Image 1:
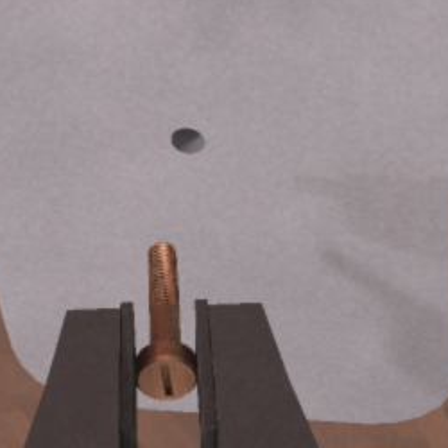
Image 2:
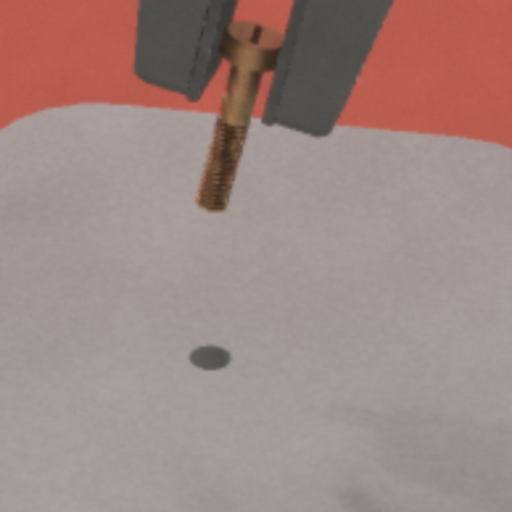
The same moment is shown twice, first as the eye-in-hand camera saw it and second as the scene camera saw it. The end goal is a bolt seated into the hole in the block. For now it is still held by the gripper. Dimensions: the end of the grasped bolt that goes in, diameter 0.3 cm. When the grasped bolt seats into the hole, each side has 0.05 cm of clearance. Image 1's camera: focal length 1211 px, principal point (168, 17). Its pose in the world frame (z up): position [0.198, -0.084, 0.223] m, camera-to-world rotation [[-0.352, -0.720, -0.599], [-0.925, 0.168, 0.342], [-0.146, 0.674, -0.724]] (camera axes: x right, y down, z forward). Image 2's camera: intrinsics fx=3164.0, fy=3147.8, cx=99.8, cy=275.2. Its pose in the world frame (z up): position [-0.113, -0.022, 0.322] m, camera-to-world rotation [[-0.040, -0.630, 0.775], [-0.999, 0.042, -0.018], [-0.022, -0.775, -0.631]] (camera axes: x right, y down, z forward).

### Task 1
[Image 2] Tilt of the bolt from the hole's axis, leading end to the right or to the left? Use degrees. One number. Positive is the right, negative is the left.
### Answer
-12

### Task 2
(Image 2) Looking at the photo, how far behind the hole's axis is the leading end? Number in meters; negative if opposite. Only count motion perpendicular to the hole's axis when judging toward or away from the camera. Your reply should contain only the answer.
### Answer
+0.0001

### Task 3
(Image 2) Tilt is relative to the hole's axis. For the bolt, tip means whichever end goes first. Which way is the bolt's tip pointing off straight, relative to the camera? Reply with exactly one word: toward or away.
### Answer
toward

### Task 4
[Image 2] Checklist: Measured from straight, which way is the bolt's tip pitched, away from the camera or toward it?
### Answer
The tip is pitched 5° toward the camera.
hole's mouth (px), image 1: (188, 141)
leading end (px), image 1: (162, 252)
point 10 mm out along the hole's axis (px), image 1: (174, 205)
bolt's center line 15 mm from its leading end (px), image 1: (166, 362)
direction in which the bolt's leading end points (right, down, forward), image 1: [-0.03, -0.50, 0.87]
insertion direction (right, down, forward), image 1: [0.16, -0.60, 0.78]
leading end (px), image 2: (211, 205)
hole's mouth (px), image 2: (210, 357)
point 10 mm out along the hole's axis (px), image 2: (212, 267)
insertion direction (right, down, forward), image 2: [0.00, 0.83, 0.56]
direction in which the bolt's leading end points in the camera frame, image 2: [-0.21, 0.85, 0.49]
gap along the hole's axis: 0.0166 m
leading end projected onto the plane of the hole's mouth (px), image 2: (208, 357)
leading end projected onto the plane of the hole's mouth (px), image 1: (186, 140)

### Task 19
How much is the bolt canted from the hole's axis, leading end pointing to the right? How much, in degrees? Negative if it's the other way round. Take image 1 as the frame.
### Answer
-9

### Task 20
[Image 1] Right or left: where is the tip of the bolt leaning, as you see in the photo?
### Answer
left

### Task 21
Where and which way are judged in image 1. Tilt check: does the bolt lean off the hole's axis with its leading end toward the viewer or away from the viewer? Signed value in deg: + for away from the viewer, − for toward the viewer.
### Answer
+9
